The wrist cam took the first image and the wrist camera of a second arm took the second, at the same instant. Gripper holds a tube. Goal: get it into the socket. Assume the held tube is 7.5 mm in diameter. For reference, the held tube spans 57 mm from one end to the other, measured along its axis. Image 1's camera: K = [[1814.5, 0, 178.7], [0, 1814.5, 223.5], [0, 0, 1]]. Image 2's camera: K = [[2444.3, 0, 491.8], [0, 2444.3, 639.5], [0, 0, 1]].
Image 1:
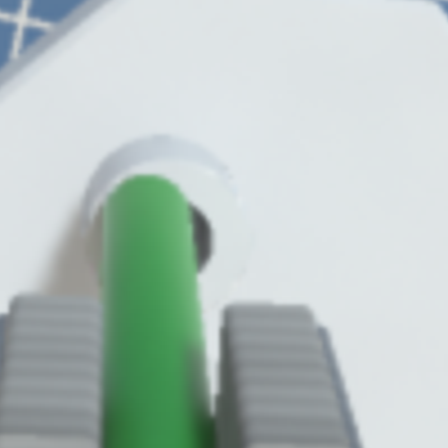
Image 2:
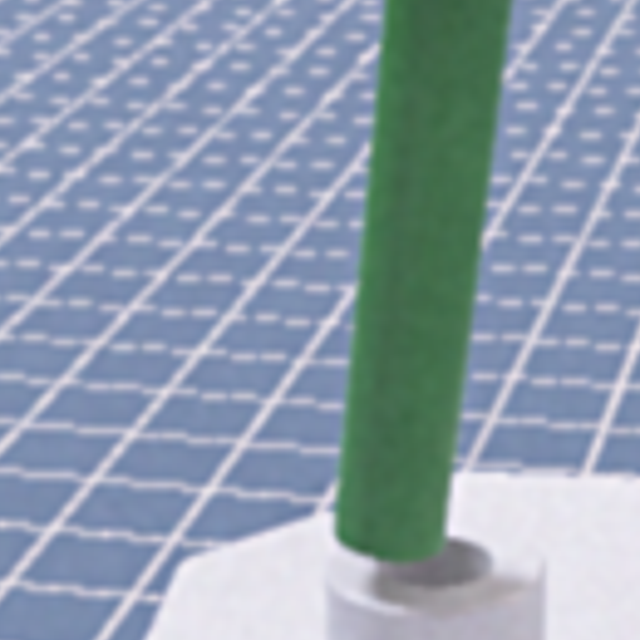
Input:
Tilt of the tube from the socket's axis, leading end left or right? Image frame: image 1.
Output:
Right

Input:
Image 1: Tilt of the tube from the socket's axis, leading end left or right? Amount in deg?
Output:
Right, 2°

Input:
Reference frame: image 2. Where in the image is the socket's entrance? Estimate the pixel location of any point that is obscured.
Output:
(435, 561)

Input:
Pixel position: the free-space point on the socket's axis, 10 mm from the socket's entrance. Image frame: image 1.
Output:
(177, 269)

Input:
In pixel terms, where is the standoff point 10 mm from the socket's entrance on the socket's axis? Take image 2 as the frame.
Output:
(435, 421)

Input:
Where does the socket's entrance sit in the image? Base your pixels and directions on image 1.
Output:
(169, 242)

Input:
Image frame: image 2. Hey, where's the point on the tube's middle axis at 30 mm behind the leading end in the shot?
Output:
(439, 86)

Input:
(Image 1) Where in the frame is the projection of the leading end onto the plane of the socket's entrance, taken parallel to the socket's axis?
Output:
(144, 208)

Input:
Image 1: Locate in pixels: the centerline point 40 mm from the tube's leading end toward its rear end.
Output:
(155, 412)

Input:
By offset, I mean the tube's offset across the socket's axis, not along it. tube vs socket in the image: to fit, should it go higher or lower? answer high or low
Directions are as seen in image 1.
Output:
low

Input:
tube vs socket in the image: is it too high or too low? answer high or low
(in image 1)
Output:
high

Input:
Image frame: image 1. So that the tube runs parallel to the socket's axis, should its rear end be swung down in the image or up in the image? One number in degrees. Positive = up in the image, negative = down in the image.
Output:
6

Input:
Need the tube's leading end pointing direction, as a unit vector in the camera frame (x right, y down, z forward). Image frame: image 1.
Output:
[-0.03, -0.32, 0.95]

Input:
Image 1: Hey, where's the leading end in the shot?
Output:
(146, 215)

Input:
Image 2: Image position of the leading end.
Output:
(389, 535)

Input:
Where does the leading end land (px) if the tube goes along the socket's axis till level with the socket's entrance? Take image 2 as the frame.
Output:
(389, 575)

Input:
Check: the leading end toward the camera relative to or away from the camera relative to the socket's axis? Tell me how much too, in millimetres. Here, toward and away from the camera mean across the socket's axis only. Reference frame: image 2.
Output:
Toward, 2.2 mm

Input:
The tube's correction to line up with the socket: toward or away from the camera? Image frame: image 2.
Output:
Away

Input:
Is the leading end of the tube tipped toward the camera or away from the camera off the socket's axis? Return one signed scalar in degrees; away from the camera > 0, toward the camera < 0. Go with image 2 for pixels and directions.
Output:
2

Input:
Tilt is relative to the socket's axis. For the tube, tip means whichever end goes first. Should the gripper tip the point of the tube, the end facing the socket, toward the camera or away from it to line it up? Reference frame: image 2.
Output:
Toward the camera
